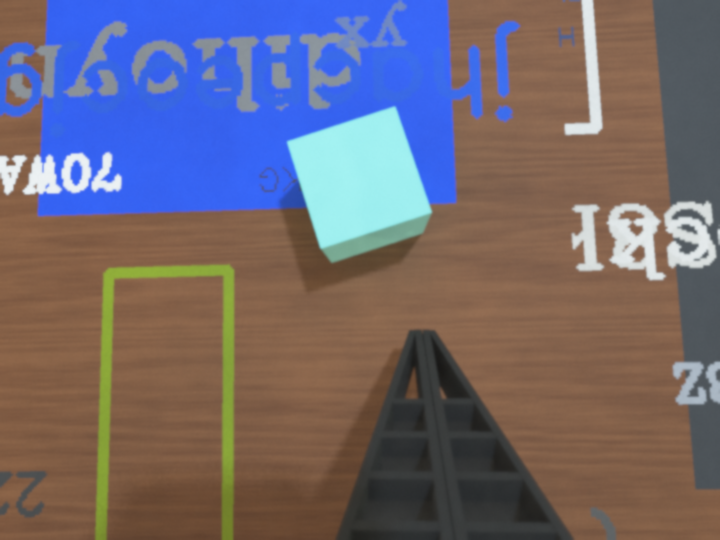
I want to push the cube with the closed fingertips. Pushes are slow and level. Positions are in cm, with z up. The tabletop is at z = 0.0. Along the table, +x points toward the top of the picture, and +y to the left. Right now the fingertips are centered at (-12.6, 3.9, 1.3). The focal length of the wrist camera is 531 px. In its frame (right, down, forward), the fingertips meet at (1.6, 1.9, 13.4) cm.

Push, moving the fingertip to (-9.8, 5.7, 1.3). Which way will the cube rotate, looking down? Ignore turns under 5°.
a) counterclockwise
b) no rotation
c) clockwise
c

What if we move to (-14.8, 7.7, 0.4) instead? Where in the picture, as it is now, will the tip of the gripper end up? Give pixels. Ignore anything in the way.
(279, 426)

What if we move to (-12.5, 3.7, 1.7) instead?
(433, 343)
